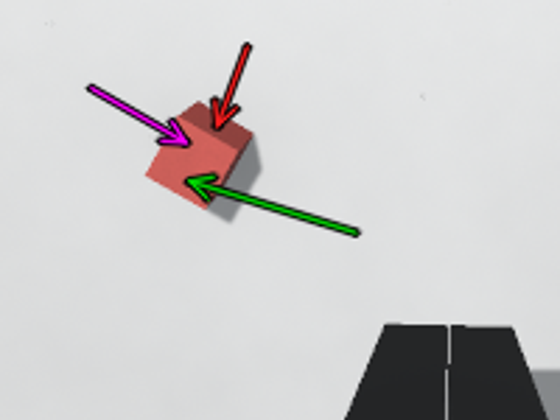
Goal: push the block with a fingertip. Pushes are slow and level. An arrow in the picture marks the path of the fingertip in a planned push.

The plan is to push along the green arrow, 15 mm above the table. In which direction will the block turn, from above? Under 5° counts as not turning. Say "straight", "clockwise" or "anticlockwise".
clockwise

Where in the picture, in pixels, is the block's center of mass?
(201, 153)
